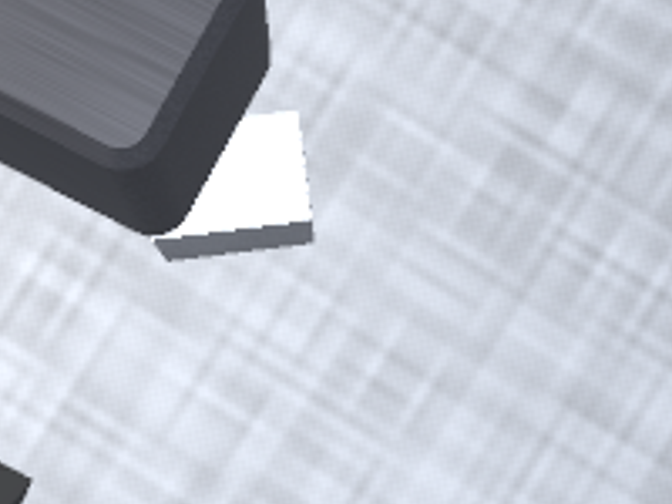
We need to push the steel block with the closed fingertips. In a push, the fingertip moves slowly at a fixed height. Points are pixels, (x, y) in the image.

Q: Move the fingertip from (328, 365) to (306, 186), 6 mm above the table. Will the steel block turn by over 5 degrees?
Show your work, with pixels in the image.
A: In the image, it goes mostly up.
The center of mass is at (229, 189). Projected to the push's height, it's at (232, 196).
The push's line passes right of the center of mass.
Pushing up, right of the center of mass, turns it counterclockwise.
Answer: Yes
